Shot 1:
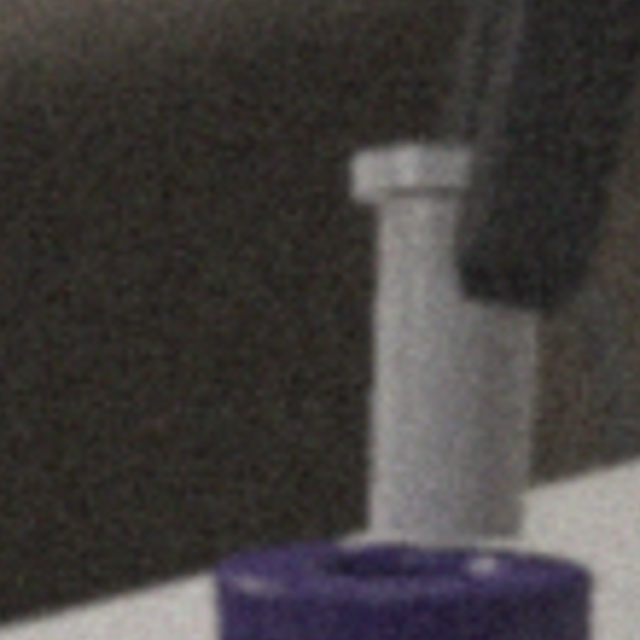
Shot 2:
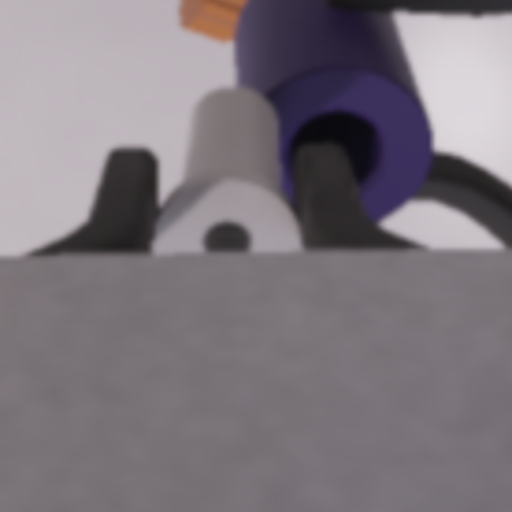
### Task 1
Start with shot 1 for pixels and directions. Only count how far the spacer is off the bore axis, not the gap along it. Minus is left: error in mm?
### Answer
3 mm
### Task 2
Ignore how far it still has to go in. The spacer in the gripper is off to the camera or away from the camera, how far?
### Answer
Away from the camera, 12 mm.
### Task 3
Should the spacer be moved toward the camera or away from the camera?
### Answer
toward the camera
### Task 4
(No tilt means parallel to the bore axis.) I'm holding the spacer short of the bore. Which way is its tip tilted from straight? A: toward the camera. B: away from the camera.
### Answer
A
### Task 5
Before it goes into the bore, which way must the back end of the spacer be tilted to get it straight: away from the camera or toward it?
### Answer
The back end must be tilted 2° toward the camera.
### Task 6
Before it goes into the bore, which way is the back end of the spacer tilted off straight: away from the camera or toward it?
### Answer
The back end is tilted 2° away from the camera.
